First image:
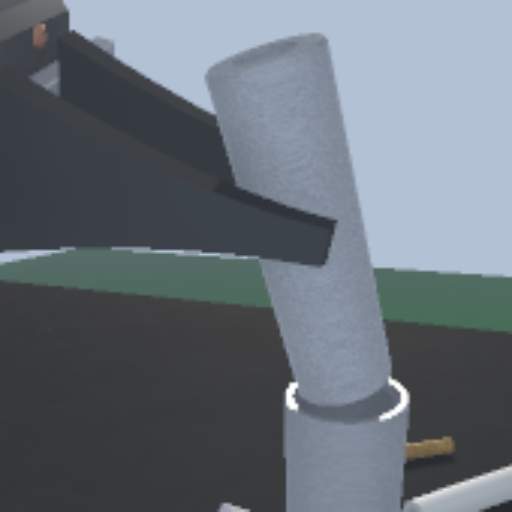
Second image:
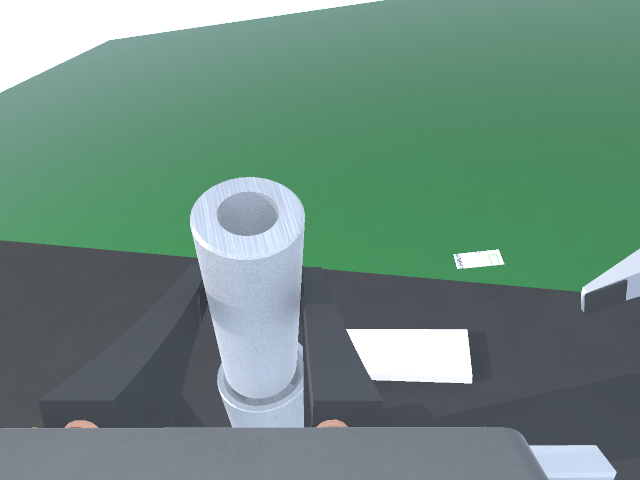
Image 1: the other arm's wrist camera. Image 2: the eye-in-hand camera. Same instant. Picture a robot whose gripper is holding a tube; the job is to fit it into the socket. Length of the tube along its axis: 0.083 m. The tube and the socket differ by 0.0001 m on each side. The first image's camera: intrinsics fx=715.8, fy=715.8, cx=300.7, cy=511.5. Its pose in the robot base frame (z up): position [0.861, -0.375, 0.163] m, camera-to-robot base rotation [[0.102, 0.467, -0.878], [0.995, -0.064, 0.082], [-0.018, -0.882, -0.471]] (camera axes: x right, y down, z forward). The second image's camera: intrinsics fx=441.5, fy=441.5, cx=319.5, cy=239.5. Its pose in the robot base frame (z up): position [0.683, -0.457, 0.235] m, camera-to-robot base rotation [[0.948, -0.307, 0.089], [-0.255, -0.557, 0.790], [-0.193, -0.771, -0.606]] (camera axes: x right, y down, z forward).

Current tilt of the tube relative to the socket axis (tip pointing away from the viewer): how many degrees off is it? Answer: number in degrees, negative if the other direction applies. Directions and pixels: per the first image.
+7

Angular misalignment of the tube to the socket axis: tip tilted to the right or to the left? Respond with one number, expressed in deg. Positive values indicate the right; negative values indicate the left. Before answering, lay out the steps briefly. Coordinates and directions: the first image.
Tip at (344, 377)
50 mm back along its center line: (301, 205)
If it were straight, that would be at (350, 192)
The difference has a component of 47.1 px to the left
At about 4.02 px/mm, that's 47.1 / 4.02 = 11.7 mm
Its rear end leans asin(11.7 / 50) = 14° that way, so its tip points to the right
So: +14

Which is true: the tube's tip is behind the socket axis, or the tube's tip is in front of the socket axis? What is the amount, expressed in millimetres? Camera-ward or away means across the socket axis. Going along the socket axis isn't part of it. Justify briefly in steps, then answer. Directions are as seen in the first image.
The first image: tip at (344, 377), socket at (346, 395)
The second image: tip at (260, 362), socket at (264, 369)
Let g be the gap along the axis, d the offset away from the first image's camera, and s the offset to the right in the first image
s ≈ -0.9 mm
In the first image it looks 5.0 mm out along the axis: 0.9 g + 0.43 d = 5.0
In the second image it looks -0.7 mm across the axis (right is positive): -0.98 d + 0.21 s = -0.7
Solving: g = 5.3 mm, d = 0.5 mm
So: 0.5 mm behind

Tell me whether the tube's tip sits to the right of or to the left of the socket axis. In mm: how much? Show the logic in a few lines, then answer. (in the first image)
Tip at (344, 377), socket at (346, 395)
Gap along the axis ≈ 5.3 mm
Pushed straight in, it lands at (343, 394)
Its miss has a component of 2.9 px to the left
Scale that way ≈ 3.4 px/mm
Offset = 2.9 / 3.4 = 0.9 mm
So: 0.9 mm left
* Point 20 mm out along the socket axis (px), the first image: (348, 329)
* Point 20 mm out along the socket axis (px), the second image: (255, 335)
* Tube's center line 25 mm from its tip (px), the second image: (257, 330)
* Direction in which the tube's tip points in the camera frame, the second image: [-0.07, 0.65, 0.76]
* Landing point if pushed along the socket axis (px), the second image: (262, 371)

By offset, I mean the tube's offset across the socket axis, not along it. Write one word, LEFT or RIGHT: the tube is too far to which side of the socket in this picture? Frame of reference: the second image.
LEFT

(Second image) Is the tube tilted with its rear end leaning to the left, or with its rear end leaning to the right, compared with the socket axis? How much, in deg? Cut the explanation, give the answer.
4° right

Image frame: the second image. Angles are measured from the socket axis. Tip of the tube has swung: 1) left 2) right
1
